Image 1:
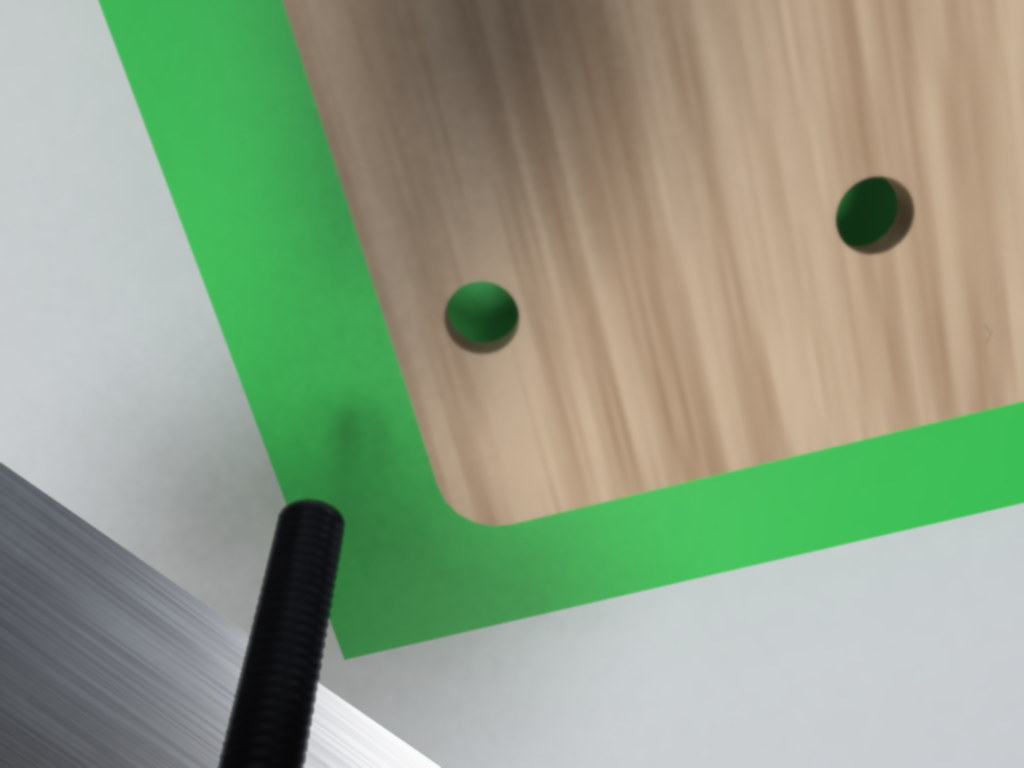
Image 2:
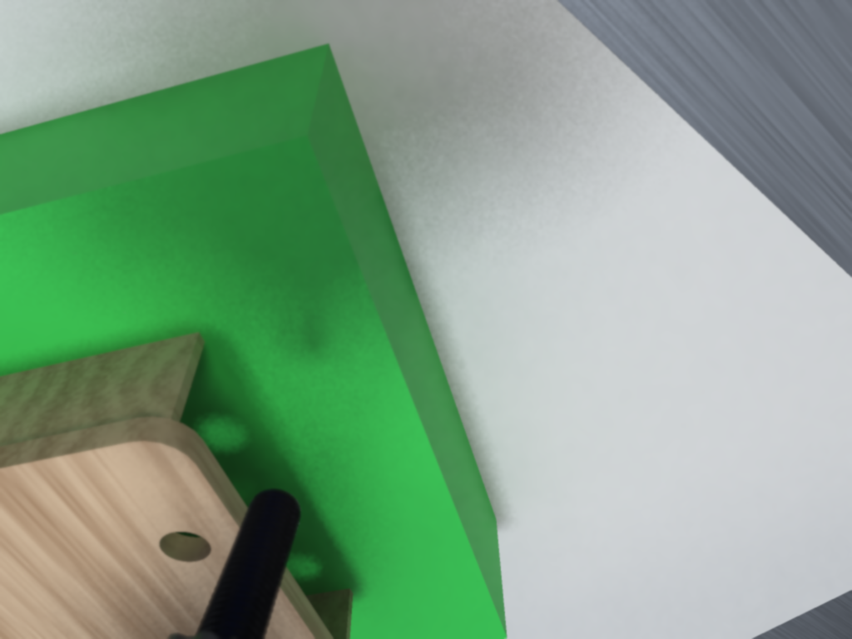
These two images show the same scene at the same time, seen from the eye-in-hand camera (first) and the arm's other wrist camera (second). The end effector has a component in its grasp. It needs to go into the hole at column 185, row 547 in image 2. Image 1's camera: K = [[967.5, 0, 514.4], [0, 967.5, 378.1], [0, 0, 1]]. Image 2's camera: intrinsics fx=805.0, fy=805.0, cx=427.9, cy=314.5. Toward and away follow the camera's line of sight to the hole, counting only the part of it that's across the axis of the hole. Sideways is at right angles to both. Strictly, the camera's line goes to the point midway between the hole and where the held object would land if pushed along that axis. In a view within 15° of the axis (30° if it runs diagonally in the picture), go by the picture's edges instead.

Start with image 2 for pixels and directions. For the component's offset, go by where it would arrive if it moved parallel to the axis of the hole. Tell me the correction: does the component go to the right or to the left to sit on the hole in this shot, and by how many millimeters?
To the left, 16 millimeters
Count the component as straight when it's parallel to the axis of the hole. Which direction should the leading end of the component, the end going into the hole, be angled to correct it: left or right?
left
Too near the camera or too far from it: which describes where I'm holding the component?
Too near the camera.
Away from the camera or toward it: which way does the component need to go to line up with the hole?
away
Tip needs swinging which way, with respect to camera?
Toward the camera.
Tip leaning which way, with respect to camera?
Away from the camera.
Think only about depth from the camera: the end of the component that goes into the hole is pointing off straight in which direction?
Away from the camera
